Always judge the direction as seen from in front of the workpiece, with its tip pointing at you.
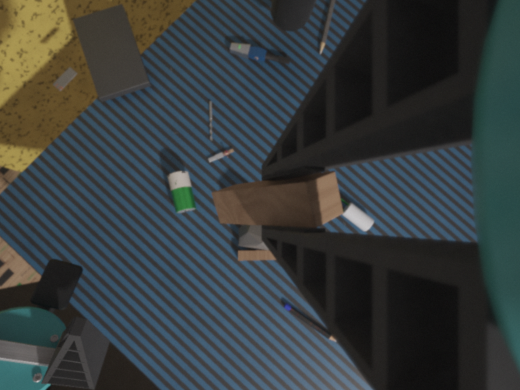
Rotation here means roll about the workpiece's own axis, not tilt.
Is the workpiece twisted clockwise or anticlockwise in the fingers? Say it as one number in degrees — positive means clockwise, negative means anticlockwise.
18
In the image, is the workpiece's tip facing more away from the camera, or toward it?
away
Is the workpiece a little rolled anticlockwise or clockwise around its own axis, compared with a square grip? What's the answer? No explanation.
clockwise
